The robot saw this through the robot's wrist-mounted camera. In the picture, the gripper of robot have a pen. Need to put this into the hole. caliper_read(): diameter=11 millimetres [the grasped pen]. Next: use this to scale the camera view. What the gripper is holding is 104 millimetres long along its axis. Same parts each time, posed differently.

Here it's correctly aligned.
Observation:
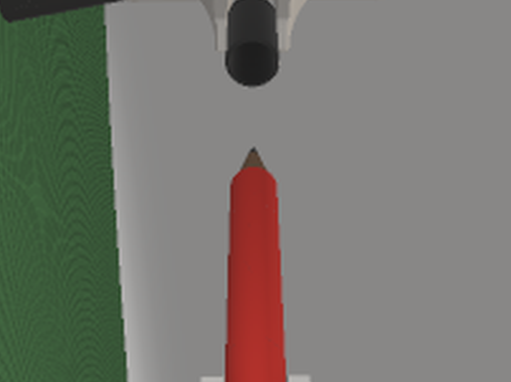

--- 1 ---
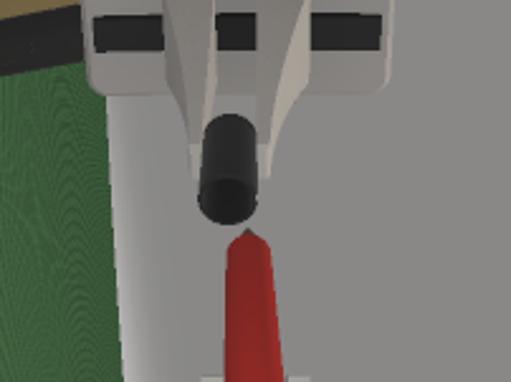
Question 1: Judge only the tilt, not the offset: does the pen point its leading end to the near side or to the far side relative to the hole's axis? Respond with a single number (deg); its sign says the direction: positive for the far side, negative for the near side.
13

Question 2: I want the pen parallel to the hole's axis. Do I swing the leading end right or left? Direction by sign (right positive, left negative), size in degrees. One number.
1

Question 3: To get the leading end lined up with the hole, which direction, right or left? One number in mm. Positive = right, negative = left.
-5.4
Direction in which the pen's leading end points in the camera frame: [-0.02, -0.35, 0.94]

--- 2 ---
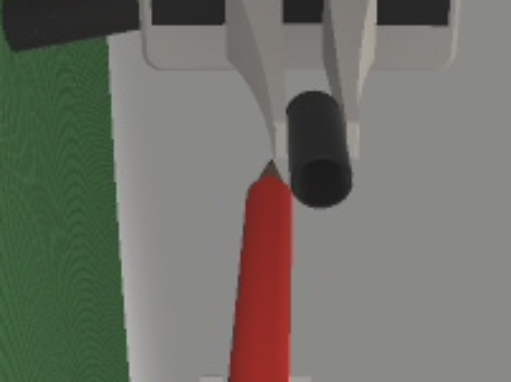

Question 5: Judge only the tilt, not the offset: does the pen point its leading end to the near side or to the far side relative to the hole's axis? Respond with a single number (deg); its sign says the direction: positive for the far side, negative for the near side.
2

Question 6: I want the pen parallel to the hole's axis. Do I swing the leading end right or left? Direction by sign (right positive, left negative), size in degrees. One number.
-3

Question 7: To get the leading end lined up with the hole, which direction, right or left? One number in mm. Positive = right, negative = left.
12.3
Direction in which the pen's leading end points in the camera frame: [0.05, -0.54, 0.84]

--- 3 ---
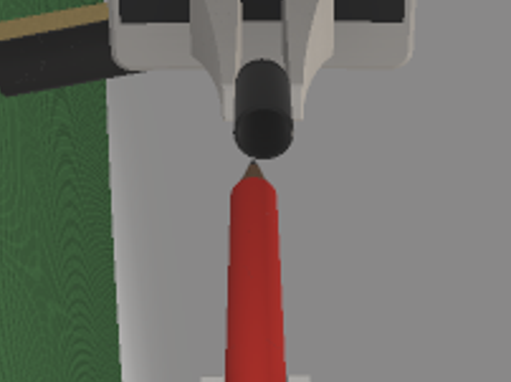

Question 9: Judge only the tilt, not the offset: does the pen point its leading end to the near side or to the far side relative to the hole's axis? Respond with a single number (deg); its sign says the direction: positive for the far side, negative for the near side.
-3

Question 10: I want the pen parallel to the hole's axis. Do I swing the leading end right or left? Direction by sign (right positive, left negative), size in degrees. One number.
0

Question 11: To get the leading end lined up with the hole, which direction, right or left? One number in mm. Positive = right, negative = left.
2.9
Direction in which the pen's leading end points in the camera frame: [0.00, -0.54, 0.84]

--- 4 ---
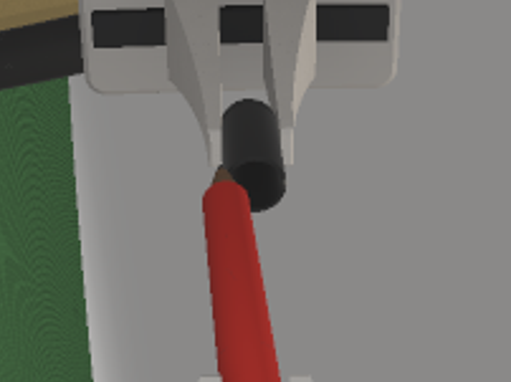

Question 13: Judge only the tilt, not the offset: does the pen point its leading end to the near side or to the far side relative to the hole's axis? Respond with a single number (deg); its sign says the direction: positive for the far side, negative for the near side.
0

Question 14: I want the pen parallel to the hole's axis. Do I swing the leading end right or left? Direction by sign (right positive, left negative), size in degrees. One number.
2

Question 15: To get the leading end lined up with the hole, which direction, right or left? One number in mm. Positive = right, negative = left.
8.4
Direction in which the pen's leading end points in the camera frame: [-0.09, -0.53, 0.84]

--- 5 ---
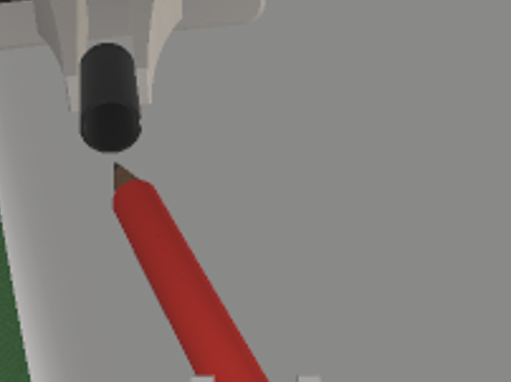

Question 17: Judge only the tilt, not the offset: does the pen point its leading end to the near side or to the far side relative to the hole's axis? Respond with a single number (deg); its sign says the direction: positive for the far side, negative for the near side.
0

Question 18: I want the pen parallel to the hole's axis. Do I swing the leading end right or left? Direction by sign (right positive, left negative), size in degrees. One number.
12

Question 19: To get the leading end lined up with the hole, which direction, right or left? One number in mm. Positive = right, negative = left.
-0.5
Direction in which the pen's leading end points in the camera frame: [-0.36, -0.53, 0.77]

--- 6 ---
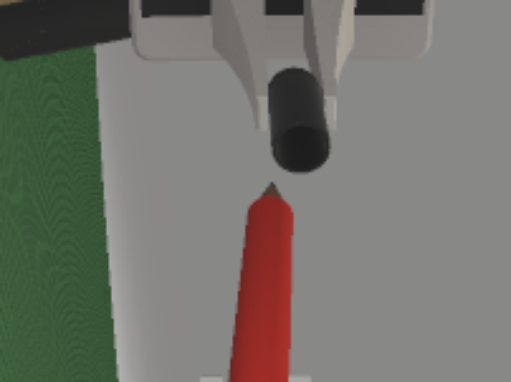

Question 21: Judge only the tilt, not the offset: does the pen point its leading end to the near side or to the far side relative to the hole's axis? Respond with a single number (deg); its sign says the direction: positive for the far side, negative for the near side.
5

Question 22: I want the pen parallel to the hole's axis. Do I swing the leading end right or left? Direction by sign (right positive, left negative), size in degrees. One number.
-3

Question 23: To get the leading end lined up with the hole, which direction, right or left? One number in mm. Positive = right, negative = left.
8.6
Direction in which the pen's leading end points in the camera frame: [0.05, -0.48, 0.88]
